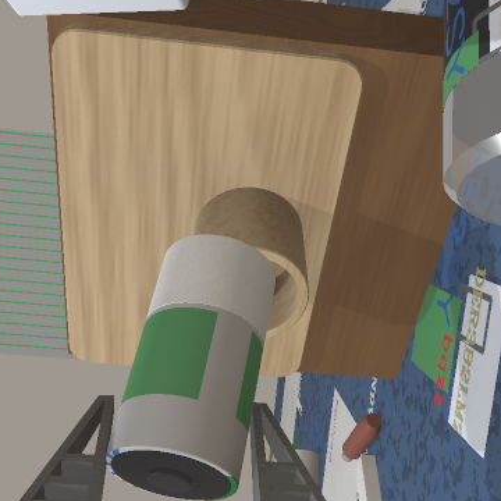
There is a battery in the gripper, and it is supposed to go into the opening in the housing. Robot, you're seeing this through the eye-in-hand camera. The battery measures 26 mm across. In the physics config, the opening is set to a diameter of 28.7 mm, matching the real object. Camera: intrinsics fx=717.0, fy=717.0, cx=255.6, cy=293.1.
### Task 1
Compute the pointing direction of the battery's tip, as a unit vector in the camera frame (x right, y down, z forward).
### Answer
[0.16, -0.81, 0.57]
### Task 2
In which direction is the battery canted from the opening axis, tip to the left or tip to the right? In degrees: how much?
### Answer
Right, 9 deg
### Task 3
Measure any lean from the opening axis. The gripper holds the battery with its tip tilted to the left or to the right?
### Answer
The tip is tilted to the right.
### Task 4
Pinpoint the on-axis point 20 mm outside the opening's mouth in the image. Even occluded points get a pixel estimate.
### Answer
[248, 345]
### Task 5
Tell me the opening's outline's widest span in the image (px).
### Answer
100 px
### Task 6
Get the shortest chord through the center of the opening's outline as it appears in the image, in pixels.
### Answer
77 px
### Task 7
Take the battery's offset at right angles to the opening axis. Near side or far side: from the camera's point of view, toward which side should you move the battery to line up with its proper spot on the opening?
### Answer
Far side
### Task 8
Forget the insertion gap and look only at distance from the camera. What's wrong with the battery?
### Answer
Too close to the camera.
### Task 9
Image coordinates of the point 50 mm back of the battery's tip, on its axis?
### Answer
[170, 477]
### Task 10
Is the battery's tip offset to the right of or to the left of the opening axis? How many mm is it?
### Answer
Left, 7.4 mm
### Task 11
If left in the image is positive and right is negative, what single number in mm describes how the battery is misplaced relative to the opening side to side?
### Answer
+7.4 mm
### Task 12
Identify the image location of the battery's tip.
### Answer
[220, 270]
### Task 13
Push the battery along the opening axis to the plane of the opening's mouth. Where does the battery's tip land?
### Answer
[223, 205]
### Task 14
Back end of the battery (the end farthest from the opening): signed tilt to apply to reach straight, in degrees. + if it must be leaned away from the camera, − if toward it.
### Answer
-16°
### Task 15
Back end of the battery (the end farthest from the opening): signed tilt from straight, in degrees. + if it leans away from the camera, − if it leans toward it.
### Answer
16°
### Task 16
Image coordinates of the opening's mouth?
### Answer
[248, 296]
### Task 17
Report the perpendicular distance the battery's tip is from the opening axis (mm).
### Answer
31.4 mm
